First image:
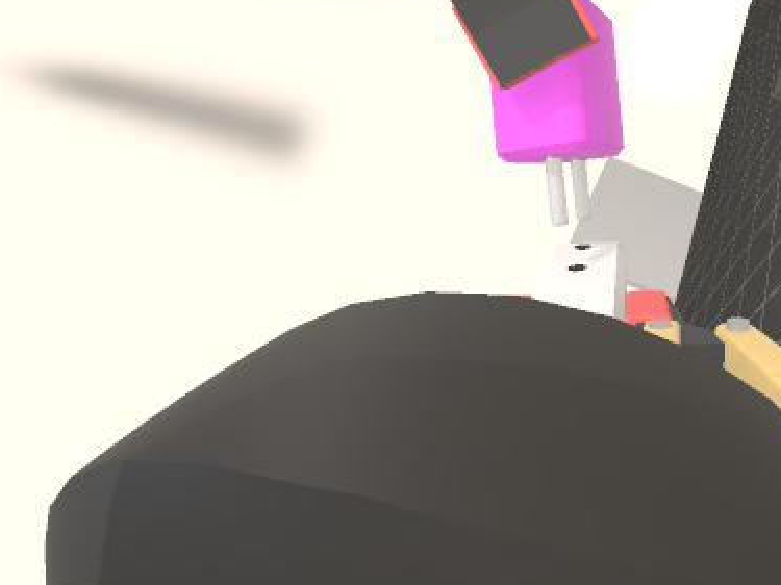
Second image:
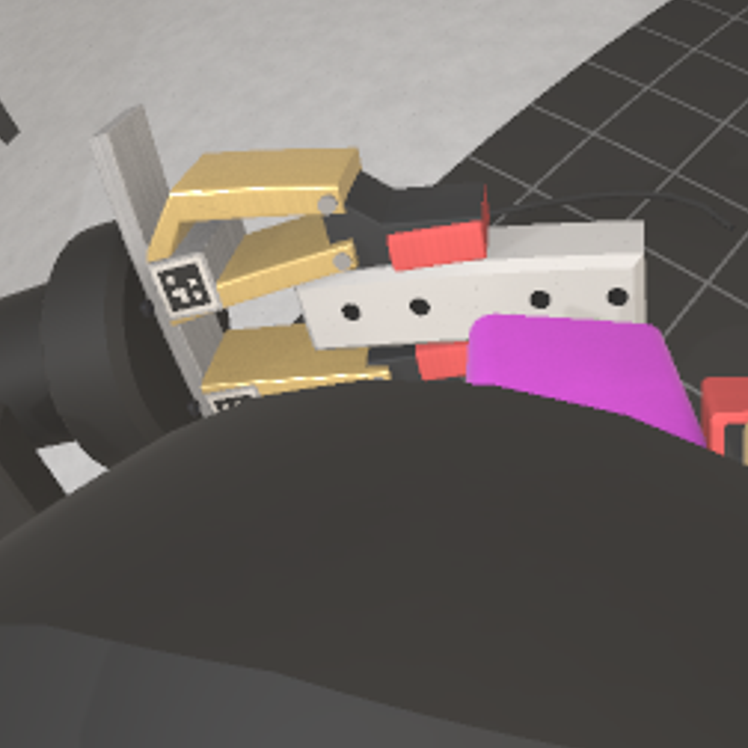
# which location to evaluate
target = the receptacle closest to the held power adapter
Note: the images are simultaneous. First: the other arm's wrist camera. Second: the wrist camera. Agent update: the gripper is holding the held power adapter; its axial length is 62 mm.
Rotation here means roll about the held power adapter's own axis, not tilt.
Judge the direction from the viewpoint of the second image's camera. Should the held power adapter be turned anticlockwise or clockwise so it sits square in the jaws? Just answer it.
anticlockwise

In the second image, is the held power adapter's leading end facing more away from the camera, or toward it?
away

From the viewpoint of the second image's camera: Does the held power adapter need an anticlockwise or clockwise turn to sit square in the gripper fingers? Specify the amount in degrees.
anticlockwise, 13°
